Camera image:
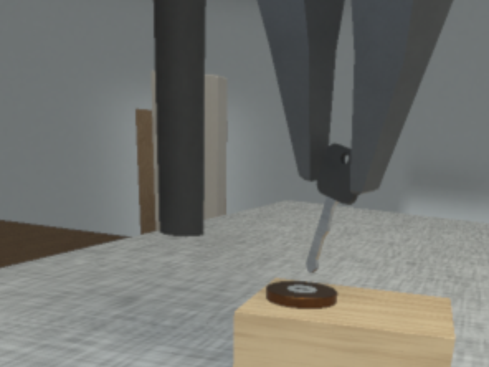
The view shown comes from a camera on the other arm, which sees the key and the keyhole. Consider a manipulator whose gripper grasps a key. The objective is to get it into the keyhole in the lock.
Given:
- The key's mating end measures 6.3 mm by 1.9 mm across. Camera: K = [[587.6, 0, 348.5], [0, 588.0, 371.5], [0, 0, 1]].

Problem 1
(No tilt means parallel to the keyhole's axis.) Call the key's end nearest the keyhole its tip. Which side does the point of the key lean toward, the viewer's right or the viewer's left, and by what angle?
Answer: The viewer's left, 14°

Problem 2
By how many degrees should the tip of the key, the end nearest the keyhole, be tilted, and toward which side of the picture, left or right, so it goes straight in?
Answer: 14° to the right

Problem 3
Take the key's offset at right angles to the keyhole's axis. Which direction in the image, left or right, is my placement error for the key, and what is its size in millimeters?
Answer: Right, 3 mm

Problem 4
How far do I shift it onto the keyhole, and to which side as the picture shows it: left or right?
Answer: 3 mm to the left
